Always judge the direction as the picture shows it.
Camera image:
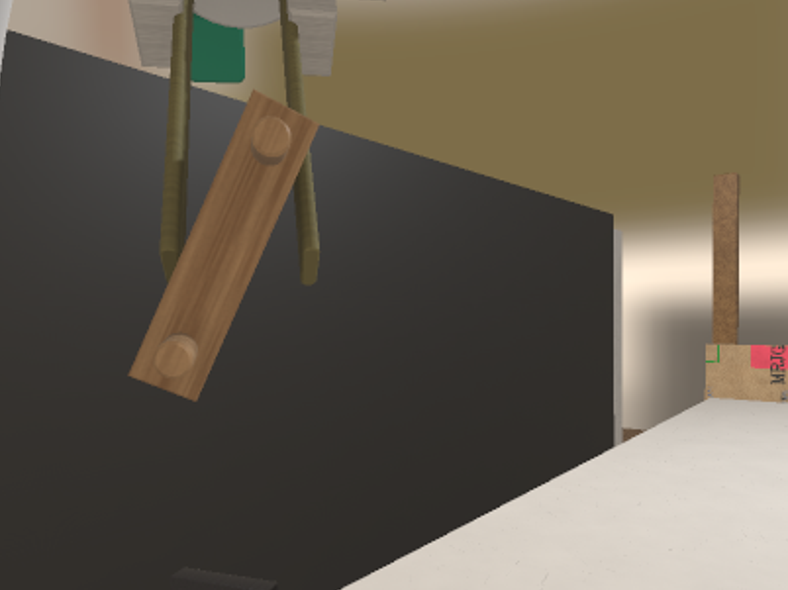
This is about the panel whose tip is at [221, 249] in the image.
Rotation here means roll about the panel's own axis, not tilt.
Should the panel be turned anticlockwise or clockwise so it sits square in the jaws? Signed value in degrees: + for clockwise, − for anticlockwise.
-25
